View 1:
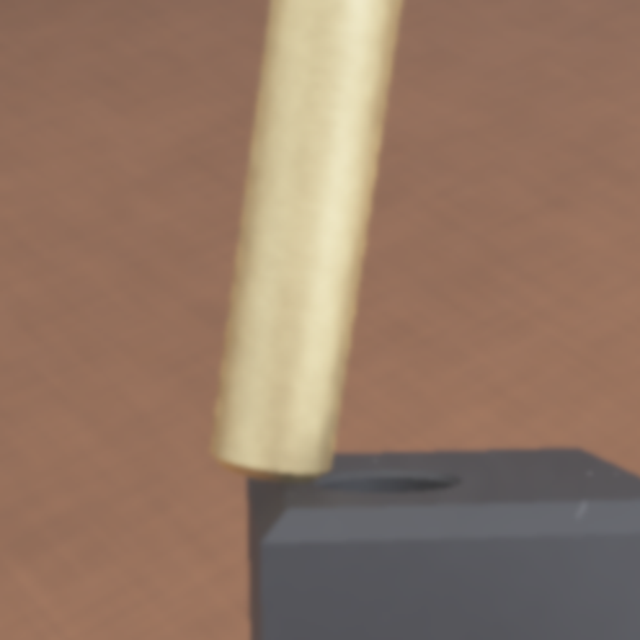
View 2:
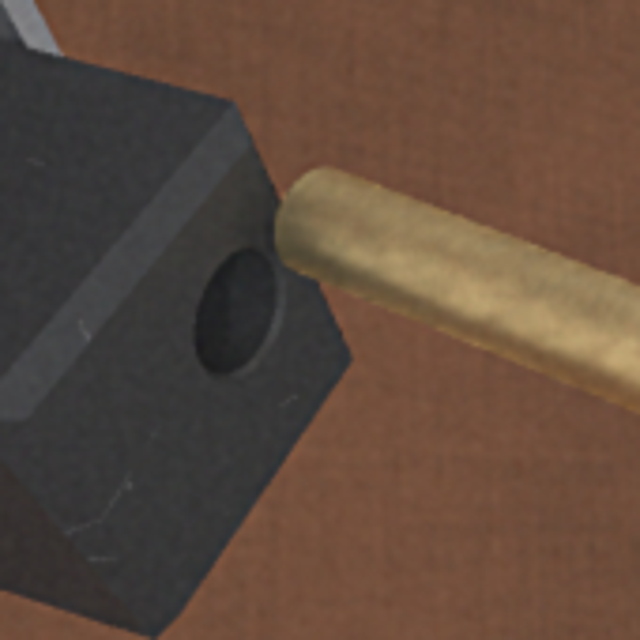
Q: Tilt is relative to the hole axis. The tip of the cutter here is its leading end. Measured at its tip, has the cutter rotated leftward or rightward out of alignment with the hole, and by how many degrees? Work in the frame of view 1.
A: Leftward, 9°
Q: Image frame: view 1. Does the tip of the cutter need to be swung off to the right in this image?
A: Yes.
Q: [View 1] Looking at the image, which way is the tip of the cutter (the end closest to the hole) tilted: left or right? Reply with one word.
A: left
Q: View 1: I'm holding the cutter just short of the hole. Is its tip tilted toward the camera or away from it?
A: Away from the camera.
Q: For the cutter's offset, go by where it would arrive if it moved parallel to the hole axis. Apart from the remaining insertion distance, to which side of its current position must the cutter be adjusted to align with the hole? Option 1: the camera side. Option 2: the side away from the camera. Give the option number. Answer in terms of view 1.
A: 2
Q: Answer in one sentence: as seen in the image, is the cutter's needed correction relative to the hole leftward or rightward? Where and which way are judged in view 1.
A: Its needed correction is rightward.
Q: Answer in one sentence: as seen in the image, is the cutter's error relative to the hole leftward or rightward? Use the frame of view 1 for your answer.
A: Its error is leftward.
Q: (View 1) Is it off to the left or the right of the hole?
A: left
